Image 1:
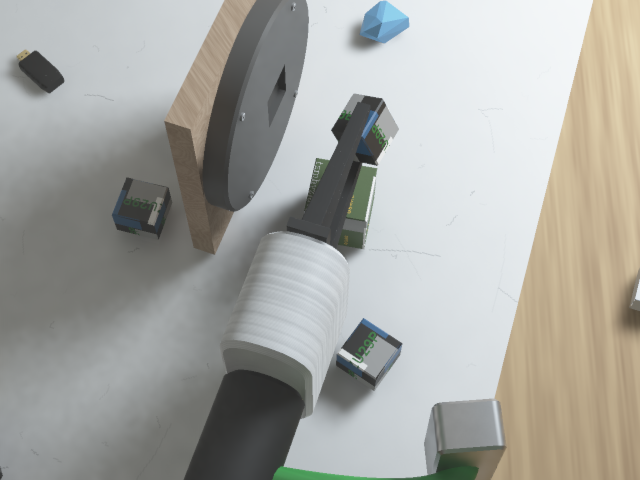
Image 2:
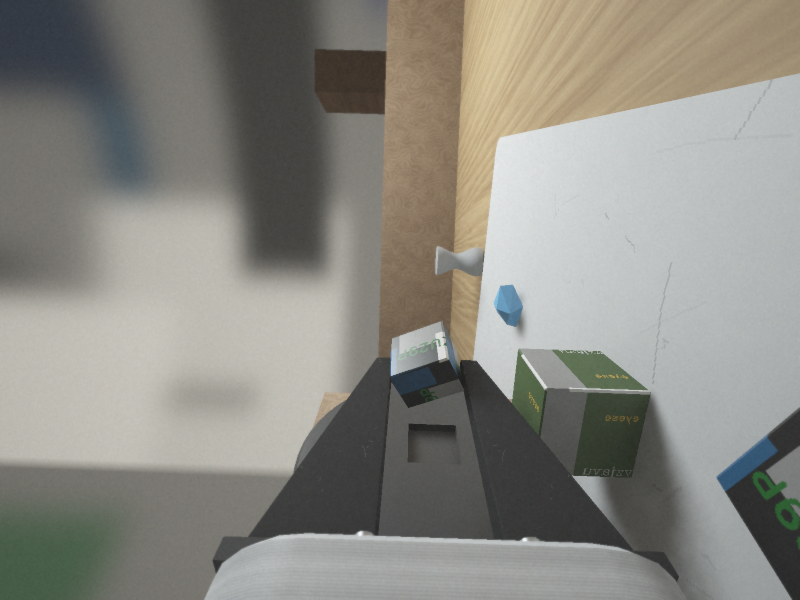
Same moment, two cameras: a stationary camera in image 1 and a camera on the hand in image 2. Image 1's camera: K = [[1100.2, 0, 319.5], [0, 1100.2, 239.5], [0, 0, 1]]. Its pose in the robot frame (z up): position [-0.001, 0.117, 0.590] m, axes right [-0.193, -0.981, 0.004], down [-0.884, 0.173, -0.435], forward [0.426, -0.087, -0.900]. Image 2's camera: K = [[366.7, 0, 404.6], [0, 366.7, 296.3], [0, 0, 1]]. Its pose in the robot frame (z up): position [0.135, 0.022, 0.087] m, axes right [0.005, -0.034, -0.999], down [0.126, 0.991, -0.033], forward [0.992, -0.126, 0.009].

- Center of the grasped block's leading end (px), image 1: x=350, y=126
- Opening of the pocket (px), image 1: x=277, y=96
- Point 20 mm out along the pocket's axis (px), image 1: x=310, y=106
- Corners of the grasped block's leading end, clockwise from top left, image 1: x=352, y=95, x=368, y=123, x=347, y=157, x=331, y=129
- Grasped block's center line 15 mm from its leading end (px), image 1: x=372, y=131
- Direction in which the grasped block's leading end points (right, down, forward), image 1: [-0.79, -0.22, 0.57]
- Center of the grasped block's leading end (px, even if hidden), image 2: x=434, y=378
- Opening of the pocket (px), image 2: x=433, y=442
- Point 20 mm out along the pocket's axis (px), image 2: x=435, y=412
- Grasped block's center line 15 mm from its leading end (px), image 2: x=421, y=356
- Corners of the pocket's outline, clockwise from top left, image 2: x=408, y=423, x=455, y=425, x=461, y=464, x=407, y=462
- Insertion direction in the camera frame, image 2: [-0.03, 0.91, 0.40]
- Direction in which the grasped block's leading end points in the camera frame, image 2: [0.40, 0.77, 0.49]
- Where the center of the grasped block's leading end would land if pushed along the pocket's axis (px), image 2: x=429, y=451
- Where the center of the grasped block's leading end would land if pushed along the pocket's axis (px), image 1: x=272, y=102
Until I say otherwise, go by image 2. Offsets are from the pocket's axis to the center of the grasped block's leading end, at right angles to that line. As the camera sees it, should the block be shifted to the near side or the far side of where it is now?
the far side
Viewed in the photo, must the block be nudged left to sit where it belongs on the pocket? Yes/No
No
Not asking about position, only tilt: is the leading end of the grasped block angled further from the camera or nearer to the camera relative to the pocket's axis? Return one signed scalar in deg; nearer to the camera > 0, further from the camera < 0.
-12.1
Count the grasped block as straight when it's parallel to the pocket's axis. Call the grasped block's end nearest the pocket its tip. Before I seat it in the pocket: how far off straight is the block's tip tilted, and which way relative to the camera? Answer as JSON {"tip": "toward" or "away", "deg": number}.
{"tip": "away", "deg": 12.1}
